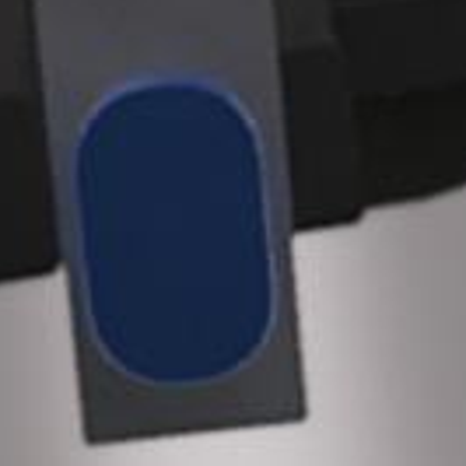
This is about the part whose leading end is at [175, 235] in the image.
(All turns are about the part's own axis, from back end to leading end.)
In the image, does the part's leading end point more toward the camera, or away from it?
Toward
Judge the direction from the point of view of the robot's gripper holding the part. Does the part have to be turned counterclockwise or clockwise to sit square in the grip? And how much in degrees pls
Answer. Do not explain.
Clockwise, 4°
